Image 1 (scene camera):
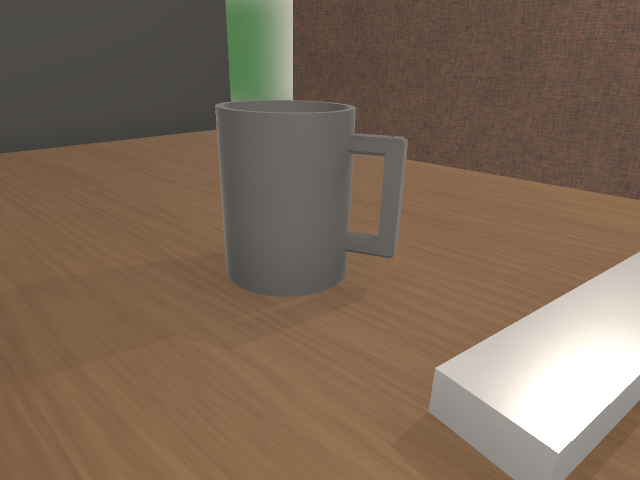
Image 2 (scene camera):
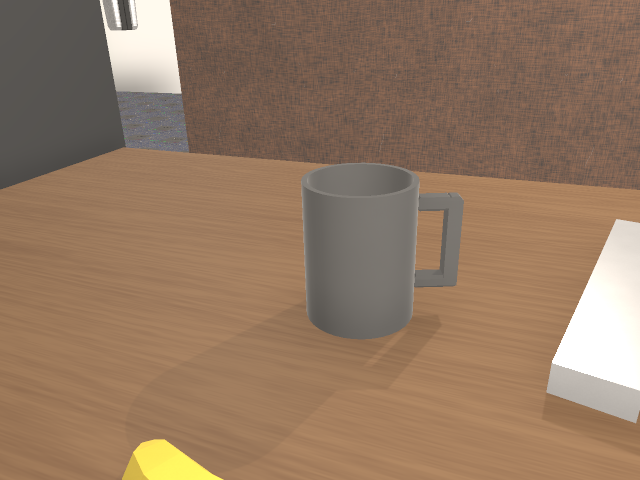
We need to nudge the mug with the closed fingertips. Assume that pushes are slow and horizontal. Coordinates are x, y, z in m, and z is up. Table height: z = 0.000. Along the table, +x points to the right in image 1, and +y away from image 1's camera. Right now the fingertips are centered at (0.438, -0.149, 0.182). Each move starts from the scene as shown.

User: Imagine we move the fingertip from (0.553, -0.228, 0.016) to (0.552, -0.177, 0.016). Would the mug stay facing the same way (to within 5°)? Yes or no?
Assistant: No

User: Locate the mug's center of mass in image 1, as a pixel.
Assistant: (297, 203)

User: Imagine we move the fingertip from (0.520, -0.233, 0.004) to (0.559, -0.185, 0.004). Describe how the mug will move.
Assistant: It slides along with almost no turn.

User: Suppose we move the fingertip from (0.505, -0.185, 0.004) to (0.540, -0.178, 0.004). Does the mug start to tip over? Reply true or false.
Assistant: false

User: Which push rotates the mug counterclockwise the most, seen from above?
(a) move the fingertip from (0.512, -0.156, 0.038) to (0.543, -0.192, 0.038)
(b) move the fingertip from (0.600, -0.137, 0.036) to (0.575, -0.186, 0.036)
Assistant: (a)
